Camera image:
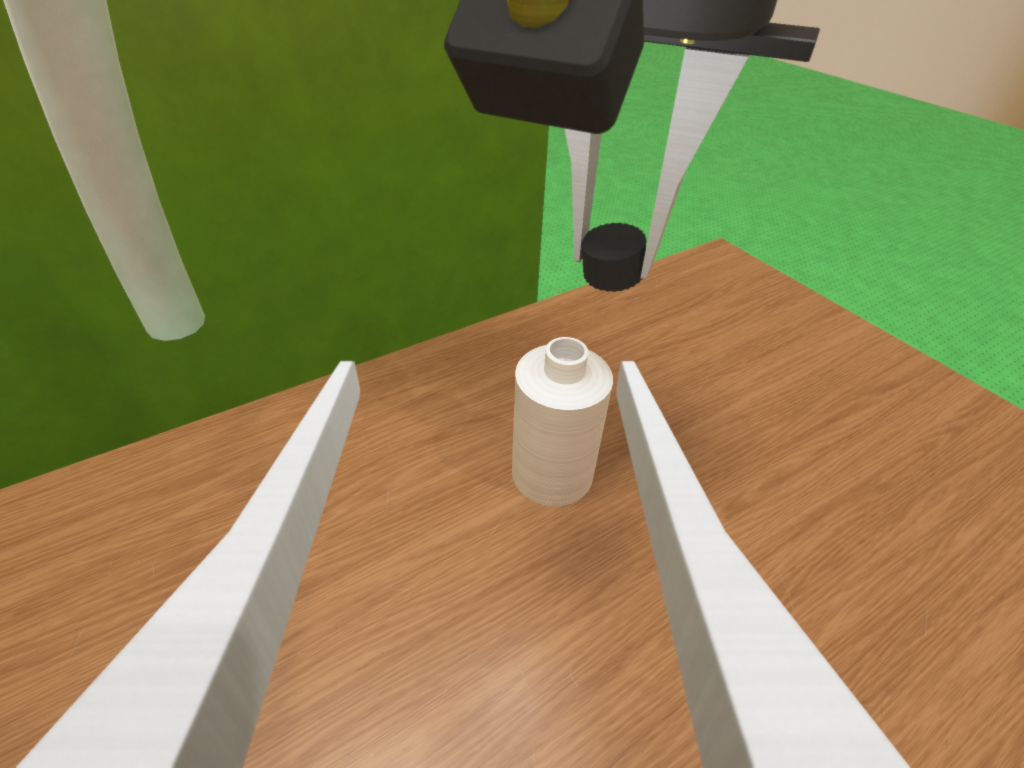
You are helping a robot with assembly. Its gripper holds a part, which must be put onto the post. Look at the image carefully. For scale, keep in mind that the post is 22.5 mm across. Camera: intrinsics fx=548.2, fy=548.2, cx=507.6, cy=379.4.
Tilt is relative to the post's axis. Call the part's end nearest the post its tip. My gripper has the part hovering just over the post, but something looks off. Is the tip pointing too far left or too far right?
Too far right.
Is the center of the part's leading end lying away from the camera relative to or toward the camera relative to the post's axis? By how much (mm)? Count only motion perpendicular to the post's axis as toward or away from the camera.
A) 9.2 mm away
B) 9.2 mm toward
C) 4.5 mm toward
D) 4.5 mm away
A
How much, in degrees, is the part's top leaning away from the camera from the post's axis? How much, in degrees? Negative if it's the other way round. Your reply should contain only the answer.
-7
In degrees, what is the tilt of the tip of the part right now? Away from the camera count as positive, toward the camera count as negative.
+7°
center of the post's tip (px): (567, 349)
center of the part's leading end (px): (614, 271)
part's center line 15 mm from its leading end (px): (613, 245)
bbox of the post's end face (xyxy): [546, 337, 587, 363]
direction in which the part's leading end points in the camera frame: [0.16, 0.65, 0.74]
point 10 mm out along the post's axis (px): (568, 335)
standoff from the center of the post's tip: 44.3 mm
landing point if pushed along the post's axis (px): (601, 343)
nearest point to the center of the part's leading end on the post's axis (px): (575, 277)
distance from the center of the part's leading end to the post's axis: 19.6 mm
